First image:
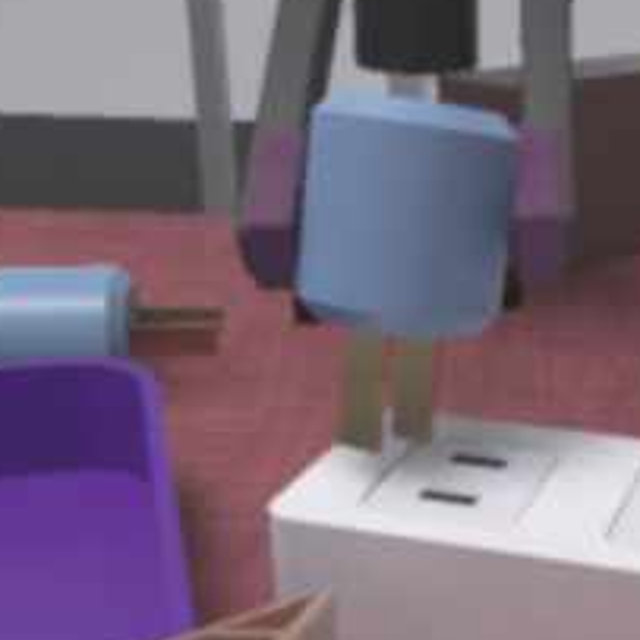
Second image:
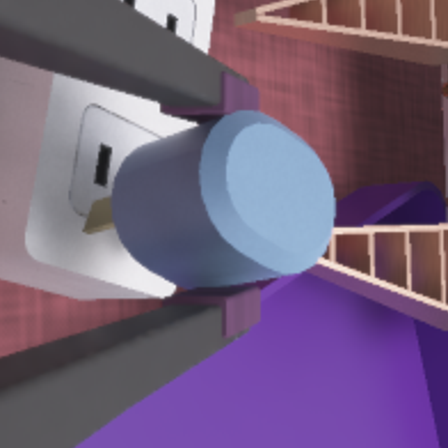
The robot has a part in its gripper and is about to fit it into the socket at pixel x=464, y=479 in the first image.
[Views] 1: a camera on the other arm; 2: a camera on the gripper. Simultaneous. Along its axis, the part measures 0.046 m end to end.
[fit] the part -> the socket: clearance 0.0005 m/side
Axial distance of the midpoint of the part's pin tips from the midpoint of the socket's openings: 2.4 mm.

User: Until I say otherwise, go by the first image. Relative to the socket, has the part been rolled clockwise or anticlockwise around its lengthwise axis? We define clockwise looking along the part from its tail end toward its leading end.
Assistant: clockwise

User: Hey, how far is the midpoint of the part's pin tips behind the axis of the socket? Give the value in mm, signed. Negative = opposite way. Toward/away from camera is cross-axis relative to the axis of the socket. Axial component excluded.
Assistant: 6.7

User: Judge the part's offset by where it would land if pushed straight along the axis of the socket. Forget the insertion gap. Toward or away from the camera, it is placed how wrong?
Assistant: Too far away from the camera

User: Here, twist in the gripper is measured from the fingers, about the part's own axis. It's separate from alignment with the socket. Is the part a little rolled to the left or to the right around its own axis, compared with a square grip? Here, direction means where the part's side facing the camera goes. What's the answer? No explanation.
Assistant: left

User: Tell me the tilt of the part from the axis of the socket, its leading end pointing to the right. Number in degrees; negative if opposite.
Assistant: -7

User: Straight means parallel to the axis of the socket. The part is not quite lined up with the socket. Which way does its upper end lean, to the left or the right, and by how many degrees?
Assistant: To the right, 7°

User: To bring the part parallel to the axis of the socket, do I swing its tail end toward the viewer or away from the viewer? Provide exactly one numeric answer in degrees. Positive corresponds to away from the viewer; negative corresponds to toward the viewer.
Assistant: -11

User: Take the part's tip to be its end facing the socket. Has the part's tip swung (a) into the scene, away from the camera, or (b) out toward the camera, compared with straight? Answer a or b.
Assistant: b

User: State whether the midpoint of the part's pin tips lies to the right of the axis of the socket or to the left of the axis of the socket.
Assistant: left

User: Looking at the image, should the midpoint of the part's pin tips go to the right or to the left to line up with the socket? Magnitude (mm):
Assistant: 10.8 mm right

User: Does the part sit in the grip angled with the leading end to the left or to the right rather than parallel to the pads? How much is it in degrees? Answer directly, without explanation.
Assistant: 10° left

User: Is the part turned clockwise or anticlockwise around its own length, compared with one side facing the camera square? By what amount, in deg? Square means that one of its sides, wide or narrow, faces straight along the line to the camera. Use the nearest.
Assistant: 33° clockwise
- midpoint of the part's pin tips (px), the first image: [385, 445]
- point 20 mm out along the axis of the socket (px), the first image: [463, 339]
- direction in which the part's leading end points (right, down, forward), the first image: [-0.14, 0.96, 0.24]
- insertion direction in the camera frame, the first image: [-0.03, 0.90, 0.43]
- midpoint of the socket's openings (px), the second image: [126, 175]
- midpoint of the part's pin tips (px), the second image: [117, 233]
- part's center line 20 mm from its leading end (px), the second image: [182, 215]
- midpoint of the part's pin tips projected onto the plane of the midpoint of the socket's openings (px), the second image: [108, 233]
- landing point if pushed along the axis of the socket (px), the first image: [386, 460]

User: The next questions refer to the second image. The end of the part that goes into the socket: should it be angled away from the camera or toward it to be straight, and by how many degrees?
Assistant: Toward the camera, 11°

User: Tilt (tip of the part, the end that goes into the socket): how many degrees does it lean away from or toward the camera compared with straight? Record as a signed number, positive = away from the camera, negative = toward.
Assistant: 11°
